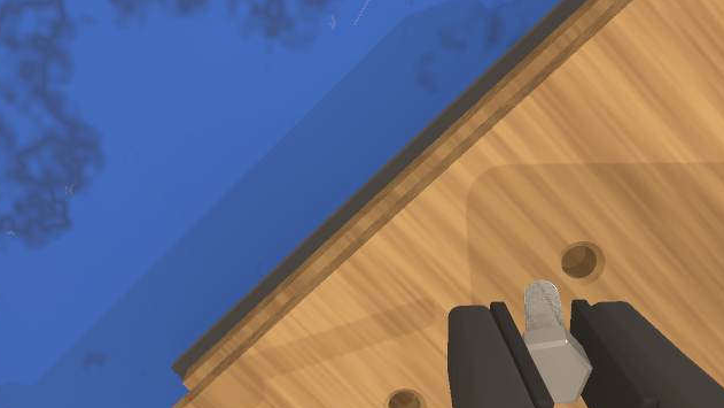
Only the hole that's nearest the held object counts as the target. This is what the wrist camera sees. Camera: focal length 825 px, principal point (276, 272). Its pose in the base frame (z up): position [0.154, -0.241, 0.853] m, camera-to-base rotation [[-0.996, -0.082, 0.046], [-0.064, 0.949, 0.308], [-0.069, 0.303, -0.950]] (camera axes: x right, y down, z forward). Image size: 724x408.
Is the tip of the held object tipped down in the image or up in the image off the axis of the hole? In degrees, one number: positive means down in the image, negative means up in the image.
-1
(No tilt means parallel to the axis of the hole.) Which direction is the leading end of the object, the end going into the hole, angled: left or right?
right
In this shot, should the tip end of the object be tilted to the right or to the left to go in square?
It should be tilted to the left.
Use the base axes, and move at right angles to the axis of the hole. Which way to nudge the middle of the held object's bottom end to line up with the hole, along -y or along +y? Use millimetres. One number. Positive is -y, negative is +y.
3
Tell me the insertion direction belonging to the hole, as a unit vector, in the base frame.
[0.00, 0.00, -1.00]
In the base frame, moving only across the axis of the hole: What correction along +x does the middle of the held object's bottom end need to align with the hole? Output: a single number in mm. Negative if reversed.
-8
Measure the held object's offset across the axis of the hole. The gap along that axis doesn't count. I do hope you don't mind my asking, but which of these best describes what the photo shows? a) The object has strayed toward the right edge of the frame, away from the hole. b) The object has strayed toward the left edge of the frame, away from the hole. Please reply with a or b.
b
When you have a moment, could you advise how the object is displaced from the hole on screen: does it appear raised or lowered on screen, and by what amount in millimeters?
Lowered, 2 mm
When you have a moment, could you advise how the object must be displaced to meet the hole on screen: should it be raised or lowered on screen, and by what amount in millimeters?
Raised, 2 mm
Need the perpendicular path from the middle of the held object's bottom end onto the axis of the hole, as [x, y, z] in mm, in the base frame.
[-7.7, -2.7, 0.0]
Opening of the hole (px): (580, 264)
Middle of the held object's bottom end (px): (541, 295)
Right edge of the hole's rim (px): (598, 264)
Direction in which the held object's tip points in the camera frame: [0.25, -0.30, 0.92]
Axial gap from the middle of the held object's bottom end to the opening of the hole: 9 mm
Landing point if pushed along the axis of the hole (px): (527, 276)
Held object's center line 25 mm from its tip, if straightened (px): (592, 366)
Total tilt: 11 degrees
